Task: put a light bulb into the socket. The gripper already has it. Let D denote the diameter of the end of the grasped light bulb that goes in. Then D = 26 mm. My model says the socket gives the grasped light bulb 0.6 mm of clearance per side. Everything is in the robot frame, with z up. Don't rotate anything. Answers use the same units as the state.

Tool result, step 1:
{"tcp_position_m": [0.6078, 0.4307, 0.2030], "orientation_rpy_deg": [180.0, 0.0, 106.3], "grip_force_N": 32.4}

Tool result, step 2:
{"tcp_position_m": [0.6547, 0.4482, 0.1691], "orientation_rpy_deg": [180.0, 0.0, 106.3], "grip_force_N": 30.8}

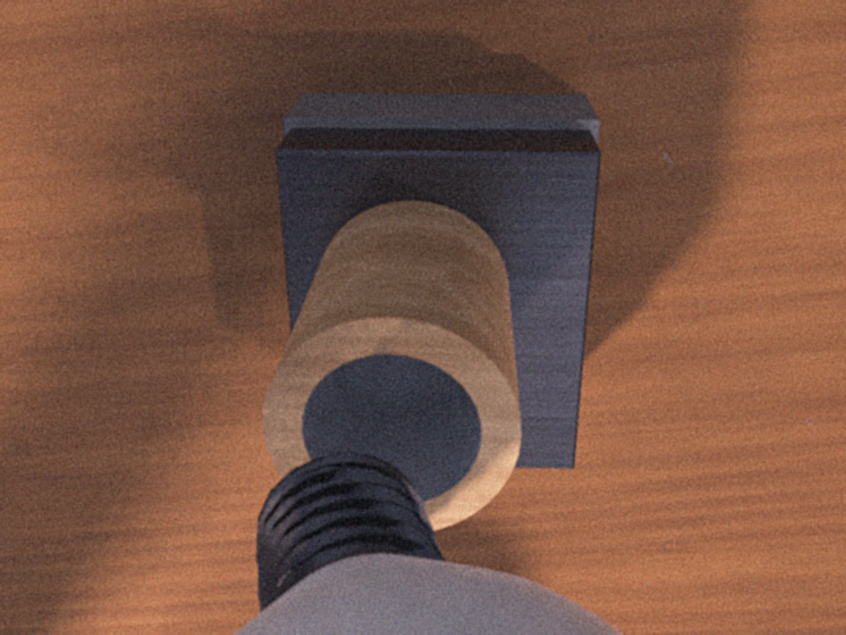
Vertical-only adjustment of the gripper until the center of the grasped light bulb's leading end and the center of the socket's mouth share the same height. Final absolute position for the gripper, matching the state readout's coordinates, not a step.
[0.6547, 0.4482, 0.1640]

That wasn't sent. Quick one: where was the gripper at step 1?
[0.6078, 0.4307, 0.2030]

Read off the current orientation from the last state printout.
[180.0, 0.0, 106.3]

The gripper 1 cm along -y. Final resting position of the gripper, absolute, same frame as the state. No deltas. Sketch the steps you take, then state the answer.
Now at [0.6547, 0.4482, 0.1691]
Move by [0.0000, -0.0100, 0.0000]
x: 0.6547 + 0.0000 = 0.6547
y: 0.4482 - 0.0100 = 0.4382
z: 0.1691 + 0.0000 = 0.1691
Answer: [0.6547, 0.4382, 0.1691]
